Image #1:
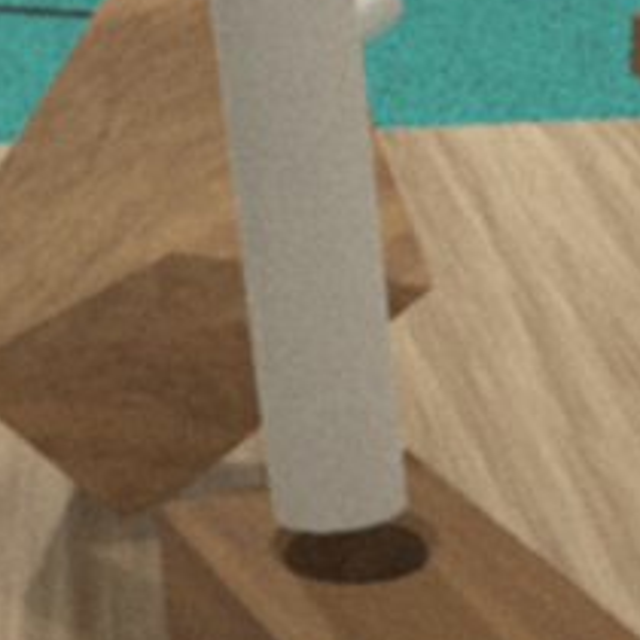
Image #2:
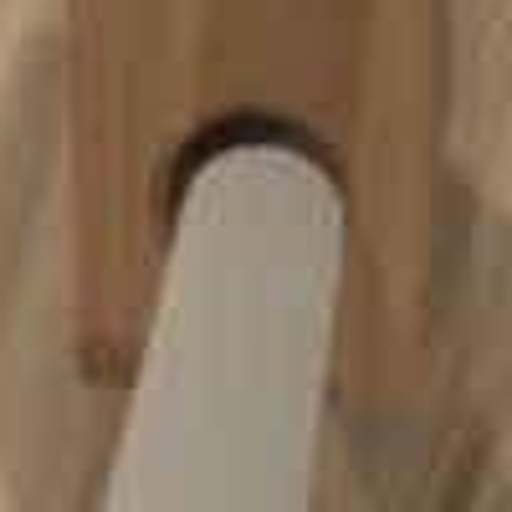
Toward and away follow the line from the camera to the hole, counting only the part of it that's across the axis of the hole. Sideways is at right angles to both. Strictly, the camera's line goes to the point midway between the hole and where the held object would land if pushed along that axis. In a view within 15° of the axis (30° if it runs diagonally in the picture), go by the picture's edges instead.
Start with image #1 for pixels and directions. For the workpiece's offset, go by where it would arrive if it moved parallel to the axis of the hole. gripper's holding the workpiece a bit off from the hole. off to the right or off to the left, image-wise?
to the left
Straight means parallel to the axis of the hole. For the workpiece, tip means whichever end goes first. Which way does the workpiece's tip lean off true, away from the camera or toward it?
Toward
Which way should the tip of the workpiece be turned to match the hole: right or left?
Left
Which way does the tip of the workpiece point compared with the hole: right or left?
Right
